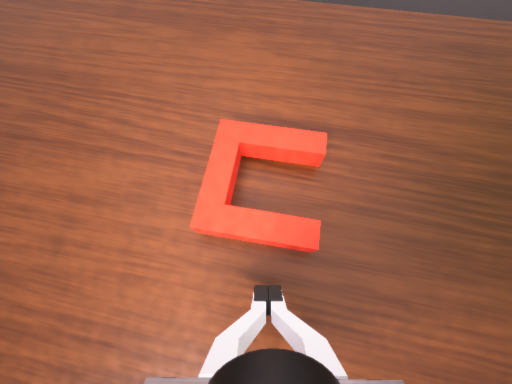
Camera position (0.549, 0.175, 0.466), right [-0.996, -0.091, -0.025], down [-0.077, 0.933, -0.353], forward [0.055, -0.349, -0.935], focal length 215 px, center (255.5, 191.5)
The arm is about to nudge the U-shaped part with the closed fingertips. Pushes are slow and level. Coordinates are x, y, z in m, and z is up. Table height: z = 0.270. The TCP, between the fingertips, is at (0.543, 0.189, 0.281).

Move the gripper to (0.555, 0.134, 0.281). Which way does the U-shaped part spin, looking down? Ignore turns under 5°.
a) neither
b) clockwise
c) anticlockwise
a

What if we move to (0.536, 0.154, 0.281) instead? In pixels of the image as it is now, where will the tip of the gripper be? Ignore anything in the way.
(279, 248)

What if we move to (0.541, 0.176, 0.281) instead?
(272, 275)

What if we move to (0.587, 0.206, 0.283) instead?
(208, 312)
